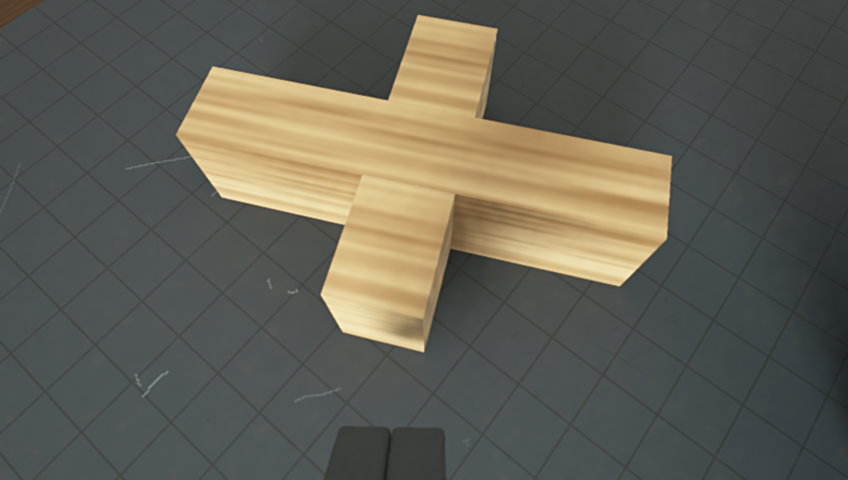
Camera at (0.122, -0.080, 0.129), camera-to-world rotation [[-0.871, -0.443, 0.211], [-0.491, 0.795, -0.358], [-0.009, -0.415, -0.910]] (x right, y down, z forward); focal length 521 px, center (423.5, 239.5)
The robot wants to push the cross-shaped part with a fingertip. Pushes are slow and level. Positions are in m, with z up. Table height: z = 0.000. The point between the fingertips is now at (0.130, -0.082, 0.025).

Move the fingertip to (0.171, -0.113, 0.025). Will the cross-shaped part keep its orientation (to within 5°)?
No

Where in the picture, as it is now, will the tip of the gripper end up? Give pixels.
(305, 218)

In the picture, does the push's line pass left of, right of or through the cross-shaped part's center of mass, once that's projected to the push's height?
Left of it
